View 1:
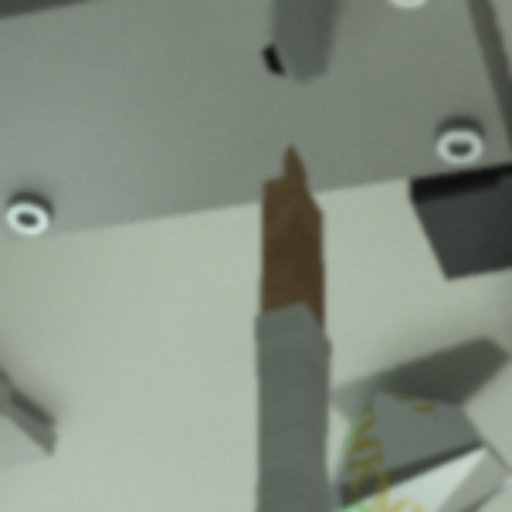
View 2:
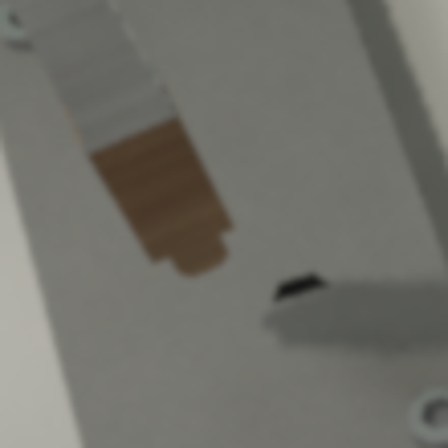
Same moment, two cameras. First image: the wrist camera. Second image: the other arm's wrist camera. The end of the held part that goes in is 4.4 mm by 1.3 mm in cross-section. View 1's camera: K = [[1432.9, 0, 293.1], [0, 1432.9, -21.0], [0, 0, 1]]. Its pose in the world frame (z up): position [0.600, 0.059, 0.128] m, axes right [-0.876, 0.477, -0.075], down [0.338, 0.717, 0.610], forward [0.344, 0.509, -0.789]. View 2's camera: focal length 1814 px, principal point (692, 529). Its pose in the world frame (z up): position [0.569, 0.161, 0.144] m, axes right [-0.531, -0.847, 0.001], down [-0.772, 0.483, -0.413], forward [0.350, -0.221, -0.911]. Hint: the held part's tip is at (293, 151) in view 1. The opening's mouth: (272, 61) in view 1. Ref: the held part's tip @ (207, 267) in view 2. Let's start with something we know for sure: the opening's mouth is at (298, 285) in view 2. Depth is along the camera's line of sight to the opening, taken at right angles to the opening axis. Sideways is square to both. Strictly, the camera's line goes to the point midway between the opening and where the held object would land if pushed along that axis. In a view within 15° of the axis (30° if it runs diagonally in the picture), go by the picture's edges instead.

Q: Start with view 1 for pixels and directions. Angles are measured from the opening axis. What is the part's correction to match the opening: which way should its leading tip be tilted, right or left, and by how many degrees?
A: Right, 4 degrees

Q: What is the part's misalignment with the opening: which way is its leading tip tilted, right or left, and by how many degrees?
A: Left, 4 degrees

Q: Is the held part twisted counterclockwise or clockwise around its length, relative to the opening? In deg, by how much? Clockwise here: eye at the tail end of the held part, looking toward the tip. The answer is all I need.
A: Counterclockwise, 7 deg

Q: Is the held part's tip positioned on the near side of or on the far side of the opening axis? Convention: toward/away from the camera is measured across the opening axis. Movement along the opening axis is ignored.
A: Far side

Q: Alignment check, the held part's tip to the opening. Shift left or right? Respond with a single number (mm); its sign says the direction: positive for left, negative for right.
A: 3

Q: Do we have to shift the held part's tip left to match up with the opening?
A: Yes

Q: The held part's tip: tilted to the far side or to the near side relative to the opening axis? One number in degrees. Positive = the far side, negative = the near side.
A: -1

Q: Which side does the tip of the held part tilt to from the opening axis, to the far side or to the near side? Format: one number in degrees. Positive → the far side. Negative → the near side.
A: -1
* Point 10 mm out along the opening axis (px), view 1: (264, 123)
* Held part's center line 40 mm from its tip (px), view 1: (293, 483)
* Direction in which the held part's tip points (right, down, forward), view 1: [0.00, -0.63, 0.78]
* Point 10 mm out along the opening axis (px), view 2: (275, 221)
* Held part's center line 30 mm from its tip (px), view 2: (89, 54)
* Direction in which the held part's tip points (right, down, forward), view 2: [0.01, 0.34, 0.94]
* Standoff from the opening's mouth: 8 mm
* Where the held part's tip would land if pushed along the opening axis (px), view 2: (229, 317)
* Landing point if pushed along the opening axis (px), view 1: (298, 101)
